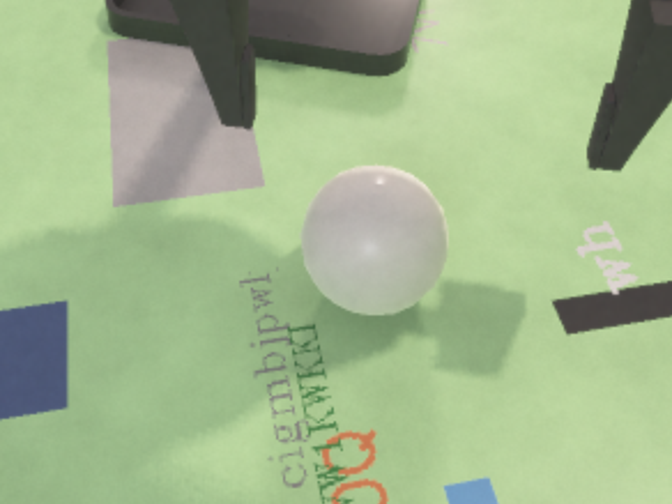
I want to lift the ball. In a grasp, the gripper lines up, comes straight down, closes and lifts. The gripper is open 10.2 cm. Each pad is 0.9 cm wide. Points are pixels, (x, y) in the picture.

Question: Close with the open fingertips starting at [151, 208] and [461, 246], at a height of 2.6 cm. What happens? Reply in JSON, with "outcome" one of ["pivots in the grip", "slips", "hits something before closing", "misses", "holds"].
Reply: {"outcome": "holds"}
